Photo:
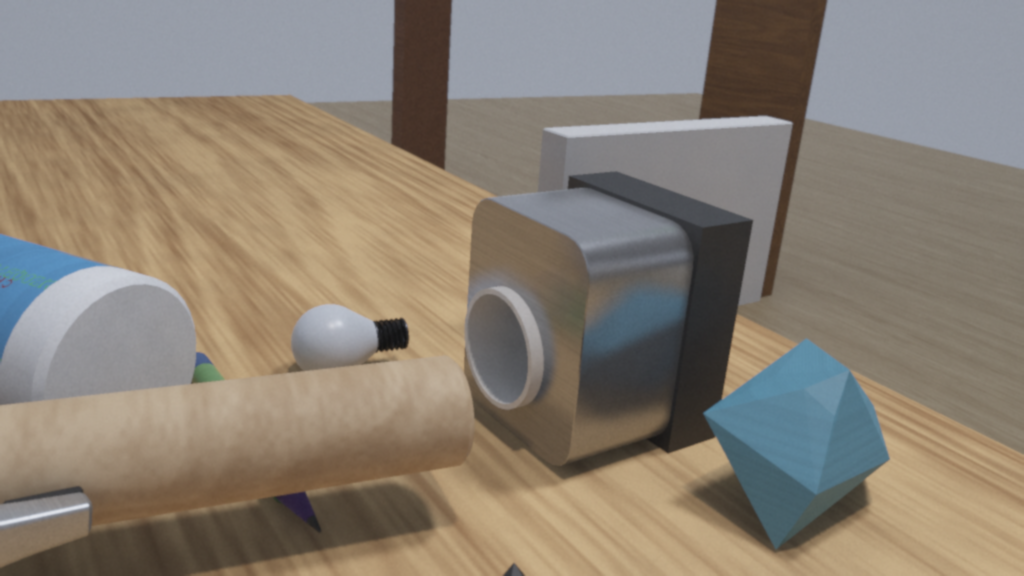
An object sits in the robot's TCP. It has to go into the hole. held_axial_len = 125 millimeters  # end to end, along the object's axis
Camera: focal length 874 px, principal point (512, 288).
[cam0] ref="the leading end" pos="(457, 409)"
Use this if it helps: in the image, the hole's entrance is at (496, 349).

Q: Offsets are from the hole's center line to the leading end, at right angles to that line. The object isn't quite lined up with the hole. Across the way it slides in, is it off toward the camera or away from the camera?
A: toward

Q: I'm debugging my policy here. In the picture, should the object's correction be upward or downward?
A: Upward

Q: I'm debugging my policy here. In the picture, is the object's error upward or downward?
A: Downward

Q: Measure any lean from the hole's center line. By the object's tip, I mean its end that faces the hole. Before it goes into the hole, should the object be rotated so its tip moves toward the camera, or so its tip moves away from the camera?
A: It should be rotated so its tip moves away from the camera.

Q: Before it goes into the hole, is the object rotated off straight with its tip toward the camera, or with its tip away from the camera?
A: It's rotated with its tip toward the camera.

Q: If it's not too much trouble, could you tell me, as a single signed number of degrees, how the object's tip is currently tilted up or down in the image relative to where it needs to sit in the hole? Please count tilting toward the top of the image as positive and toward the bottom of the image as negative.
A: -6°

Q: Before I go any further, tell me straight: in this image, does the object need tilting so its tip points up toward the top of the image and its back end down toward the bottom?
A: Yes
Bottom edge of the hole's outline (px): (508, 403)
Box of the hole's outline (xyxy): [467, 293, 528, 403]
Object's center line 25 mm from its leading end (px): (365, 422)
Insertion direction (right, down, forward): [0.83, -0.14, 0.54]
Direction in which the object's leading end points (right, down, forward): [0.92, -0.08, 0.38]
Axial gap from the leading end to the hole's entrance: 30.4 mm
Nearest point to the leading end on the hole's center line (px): (408, 367)
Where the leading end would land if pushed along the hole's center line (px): (549, 386)
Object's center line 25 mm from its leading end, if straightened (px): (372, 431)
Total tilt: 11°
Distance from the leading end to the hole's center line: 28.1 mm
